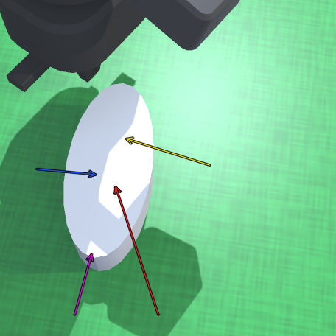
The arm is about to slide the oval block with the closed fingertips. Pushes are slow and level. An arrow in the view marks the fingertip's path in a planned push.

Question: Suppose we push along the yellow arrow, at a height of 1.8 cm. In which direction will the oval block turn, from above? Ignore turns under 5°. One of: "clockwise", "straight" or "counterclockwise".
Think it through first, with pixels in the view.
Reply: The push goes from [209, 165] to [126, 138].
In the view, it goes mostly left.
The center of mass is at [111, 174]. Projected to the push's height, it's at [110, 169].
The push's line passes above the center of mass.
Pushing left, above the center of mass, turns it counterclockwise.
Answer: counterclockwise
